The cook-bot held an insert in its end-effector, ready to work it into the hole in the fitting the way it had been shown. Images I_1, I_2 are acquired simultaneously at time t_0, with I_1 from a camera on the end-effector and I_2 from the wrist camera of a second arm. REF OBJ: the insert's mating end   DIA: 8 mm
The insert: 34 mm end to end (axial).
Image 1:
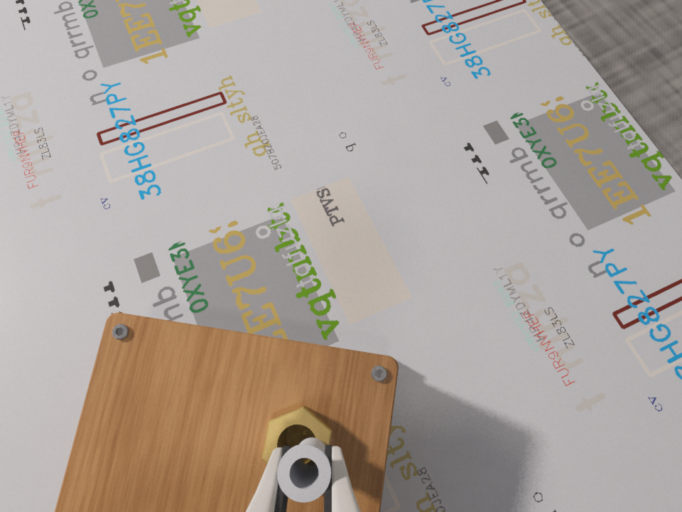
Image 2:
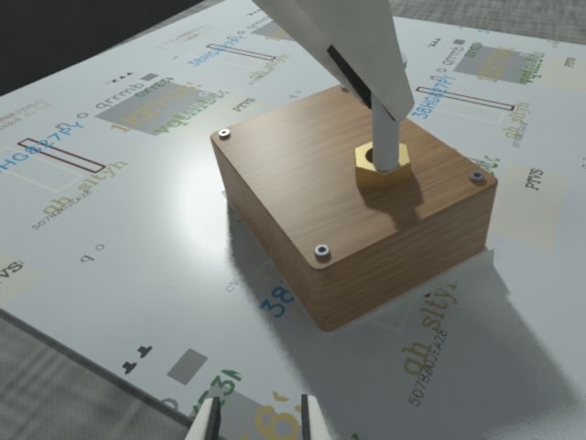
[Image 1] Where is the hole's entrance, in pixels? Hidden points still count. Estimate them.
[296, 445]
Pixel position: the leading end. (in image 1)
[311, 453]
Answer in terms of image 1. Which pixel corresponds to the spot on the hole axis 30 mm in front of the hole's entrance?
[286, 459]
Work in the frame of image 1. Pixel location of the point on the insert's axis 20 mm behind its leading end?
[307, 463]
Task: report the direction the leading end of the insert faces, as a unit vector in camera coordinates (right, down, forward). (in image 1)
[-0.01, 0.25, 0.97]
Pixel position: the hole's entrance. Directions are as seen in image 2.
[381, 155]
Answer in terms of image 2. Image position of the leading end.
[385, 162]
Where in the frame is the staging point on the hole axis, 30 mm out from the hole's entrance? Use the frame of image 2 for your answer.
[381, 65]
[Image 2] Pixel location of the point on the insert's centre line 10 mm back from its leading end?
[385, 135]
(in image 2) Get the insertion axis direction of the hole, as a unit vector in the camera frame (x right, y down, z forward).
[0.13, 0.72, 0.68]
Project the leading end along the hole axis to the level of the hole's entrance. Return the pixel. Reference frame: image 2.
[385, 163]
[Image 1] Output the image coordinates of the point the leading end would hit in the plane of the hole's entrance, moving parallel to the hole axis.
[311, 453]
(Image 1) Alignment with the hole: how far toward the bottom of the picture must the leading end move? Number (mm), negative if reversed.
-2
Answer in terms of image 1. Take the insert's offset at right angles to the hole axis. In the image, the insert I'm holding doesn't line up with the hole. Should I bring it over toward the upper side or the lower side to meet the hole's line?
upper
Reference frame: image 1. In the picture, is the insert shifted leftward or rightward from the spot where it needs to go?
It's shifted rightward.
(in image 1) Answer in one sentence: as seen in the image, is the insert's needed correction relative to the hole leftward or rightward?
Its needed correction is leftward.
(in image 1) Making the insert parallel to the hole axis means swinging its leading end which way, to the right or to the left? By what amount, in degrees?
0 degrees
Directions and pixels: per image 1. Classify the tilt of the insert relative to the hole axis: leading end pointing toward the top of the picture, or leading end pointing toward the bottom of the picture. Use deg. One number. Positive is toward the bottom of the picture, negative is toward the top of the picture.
0
